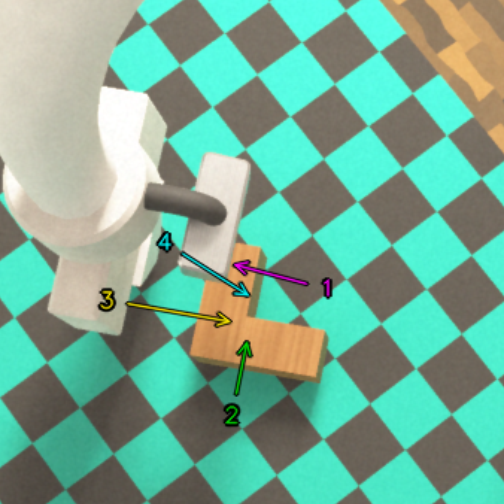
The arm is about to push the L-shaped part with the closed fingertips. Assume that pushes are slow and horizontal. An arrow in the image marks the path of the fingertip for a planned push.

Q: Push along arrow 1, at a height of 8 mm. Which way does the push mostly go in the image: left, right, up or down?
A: left

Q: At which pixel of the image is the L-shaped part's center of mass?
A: [251, 323]

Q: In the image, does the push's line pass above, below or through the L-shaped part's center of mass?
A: Above it

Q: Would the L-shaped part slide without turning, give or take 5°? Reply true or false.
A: false
